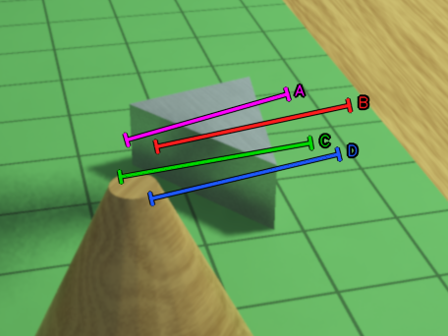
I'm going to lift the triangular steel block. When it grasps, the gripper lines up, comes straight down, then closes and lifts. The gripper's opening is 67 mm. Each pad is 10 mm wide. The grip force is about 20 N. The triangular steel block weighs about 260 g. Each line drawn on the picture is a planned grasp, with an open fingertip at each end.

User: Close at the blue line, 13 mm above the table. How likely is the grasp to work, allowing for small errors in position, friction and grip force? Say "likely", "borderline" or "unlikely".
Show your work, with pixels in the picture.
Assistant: Open fingertips: (151, 198) and (338, 154)
Way in: clear.
The fingers overlap it by 11 mm from their tips.
Width at the pads: 15 mm
Once gripped, the pads press on it about 20° from head-on.
Weight: about 260 g
Center of mass: (217, 143), 25 mm horizontally from the middle of where it's gripped
The pads can hold that.
Answer: likely
